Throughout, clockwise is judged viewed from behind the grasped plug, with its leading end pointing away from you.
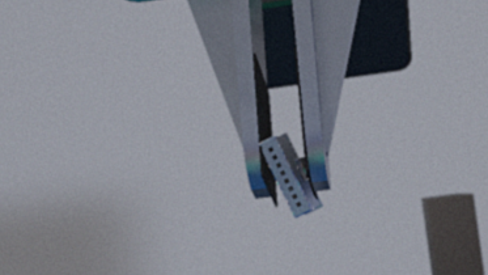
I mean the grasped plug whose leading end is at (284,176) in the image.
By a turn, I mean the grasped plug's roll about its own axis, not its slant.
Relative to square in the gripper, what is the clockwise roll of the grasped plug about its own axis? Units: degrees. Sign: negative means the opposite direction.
20
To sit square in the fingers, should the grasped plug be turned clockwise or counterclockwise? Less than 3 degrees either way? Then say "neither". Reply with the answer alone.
Counterclockwise
